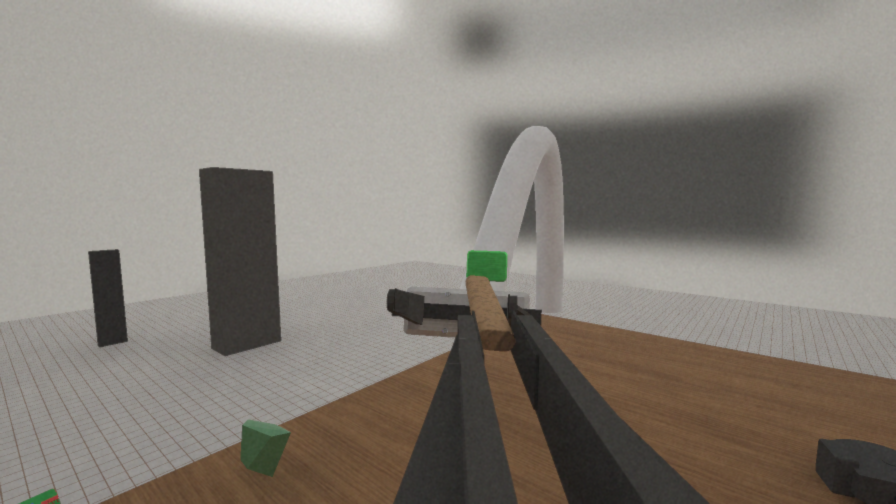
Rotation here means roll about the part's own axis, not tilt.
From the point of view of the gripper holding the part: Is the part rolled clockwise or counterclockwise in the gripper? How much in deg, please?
6° clockwise

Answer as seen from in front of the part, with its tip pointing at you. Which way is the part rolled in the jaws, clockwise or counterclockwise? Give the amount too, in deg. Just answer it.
6° counterclockwise

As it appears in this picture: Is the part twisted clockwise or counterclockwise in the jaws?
Clockwise

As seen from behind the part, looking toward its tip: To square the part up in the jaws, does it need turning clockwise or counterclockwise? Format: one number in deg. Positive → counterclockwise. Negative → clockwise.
+6
